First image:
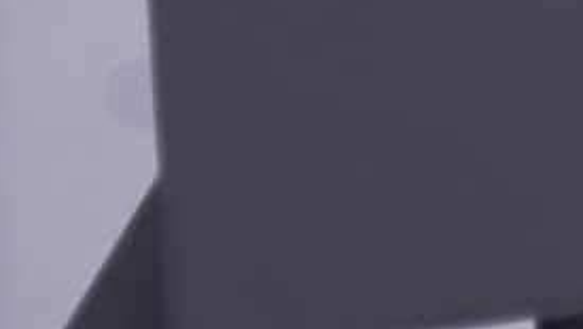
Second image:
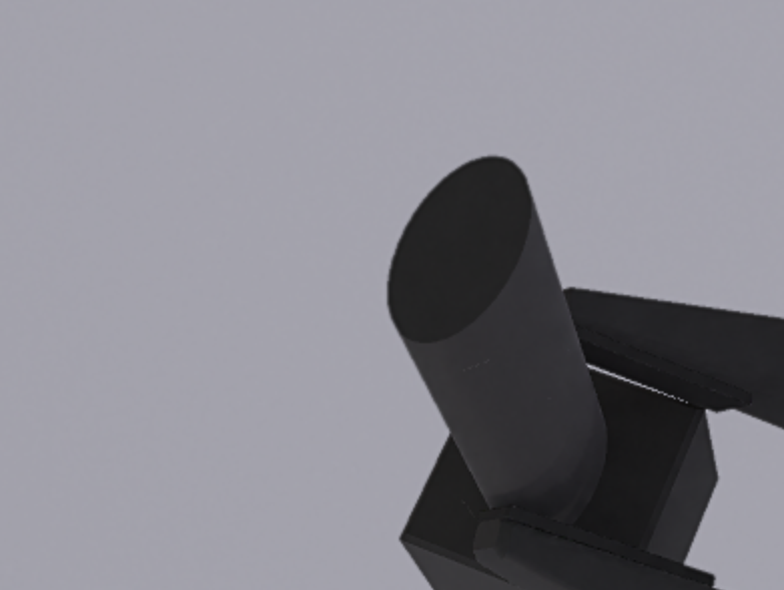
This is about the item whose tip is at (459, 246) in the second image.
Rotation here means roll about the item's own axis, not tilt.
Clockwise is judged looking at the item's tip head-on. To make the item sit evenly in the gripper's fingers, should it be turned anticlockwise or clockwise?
anticlockwise
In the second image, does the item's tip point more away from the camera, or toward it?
toward
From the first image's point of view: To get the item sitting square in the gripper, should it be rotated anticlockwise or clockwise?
clockwise
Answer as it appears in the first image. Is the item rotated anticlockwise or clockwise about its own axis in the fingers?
anticlockwise
